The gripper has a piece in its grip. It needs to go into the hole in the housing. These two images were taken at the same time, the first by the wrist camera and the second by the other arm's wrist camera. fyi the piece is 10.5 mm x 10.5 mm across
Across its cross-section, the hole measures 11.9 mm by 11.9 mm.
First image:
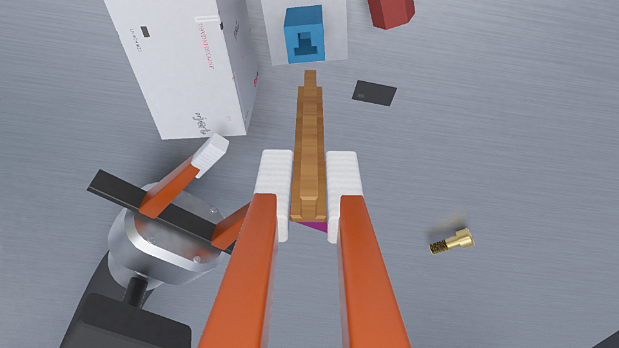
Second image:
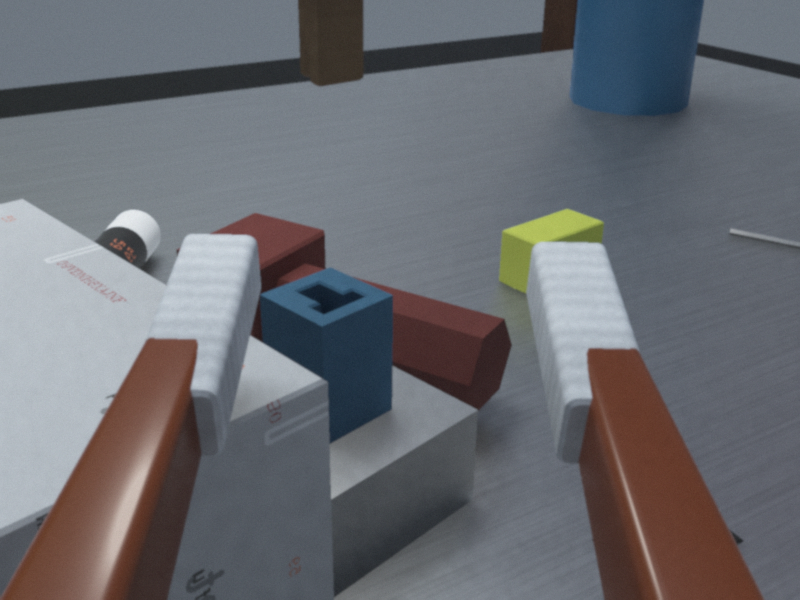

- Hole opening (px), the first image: (304, 44)
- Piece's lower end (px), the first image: (310, 80)
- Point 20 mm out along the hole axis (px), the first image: (304, 61)
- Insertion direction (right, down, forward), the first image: [0.01, -0.67, 0.74]
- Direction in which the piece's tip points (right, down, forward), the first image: [0.01, -0.67, 0.74]
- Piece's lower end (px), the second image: (326, 79)
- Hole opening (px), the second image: (326, 294)
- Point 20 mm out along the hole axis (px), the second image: (324, 206)
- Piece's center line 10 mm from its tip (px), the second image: (324, 26)
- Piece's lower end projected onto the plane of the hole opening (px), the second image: (331, 286)
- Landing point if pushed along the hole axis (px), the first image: (311, 39)
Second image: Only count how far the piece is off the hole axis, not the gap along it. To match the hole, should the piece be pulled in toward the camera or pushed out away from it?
Pulled in
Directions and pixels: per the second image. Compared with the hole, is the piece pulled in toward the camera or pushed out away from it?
Pushed out
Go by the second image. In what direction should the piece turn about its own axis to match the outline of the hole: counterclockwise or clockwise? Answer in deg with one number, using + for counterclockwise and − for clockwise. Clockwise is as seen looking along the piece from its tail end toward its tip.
6.5
